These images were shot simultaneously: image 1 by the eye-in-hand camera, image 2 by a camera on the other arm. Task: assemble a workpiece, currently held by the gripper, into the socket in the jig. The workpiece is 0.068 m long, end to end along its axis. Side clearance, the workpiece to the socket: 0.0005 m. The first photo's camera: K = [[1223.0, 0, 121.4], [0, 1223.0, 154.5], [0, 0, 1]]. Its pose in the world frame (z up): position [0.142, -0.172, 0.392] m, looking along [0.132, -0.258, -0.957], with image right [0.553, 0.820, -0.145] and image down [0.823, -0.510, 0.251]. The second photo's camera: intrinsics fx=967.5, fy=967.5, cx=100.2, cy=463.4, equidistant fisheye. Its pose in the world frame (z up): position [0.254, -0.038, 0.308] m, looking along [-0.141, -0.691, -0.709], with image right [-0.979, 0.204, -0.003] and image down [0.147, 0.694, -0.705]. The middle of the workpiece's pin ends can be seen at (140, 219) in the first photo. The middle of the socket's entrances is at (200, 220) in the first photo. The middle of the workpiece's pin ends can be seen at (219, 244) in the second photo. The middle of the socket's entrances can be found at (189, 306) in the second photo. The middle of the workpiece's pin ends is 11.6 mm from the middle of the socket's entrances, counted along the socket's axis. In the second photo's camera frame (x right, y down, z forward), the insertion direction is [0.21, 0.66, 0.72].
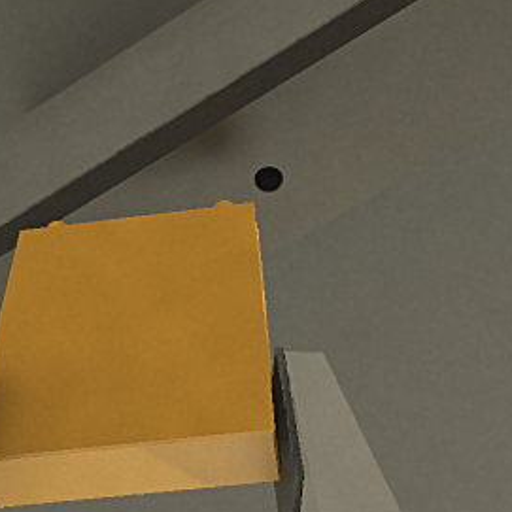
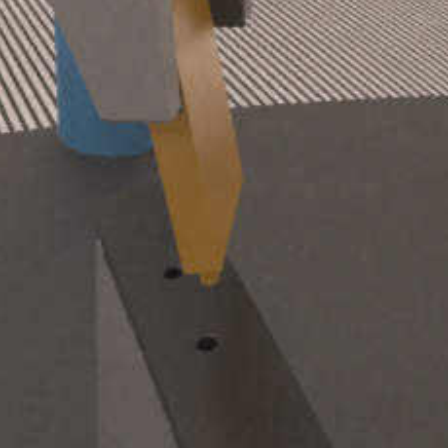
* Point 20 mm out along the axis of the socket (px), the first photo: (204, 272)
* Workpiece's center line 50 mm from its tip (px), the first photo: (128, 389)
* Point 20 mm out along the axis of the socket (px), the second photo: (176, 242)
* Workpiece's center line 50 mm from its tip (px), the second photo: (181, 63)
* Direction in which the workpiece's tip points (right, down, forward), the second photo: [0.24, 0.68, 0.69]
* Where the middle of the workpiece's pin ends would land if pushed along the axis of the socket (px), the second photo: (225, 280)
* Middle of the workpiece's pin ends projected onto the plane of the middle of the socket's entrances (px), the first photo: (141, 191)
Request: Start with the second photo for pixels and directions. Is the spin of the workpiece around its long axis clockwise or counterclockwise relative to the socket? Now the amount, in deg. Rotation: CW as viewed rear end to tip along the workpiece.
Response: Clockwise, 25°
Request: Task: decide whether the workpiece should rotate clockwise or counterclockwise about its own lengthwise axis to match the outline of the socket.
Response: Counterclockwise
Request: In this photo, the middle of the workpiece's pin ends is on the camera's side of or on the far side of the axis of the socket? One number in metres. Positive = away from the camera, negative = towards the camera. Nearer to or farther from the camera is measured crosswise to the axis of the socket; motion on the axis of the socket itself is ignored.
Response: +0.008
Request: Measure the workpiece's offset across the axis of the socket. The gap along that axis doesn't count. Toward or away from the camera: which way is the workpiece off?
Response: Away from the camera
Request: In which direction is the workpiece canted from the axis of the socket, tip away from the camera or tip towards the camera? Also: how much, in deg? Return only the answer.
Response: Towards, 2°
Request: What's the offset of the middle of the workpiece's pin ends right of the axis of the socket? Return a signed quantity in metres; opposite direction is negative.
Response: +0.010
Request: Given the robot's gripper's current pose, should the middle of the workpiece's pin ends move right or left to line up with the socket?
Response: Left
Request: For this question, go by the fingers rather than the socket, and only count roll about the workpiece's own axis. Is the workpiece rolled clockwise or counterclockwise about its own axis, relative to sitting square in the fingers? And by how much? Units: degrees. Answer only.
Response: Counterclockwise, 11°
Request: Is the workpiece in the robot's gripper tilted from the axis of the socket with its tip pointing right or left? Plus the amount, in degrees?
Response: Right, 1°
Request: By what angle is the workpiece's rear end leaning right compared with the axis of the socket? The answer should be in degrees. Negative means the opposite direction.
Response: -1
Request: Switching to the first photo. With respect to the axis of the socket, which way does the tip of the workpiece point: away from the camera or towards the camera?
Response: Towards
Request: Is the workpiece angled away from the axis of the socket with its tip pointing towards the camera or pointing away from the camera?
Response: Towards
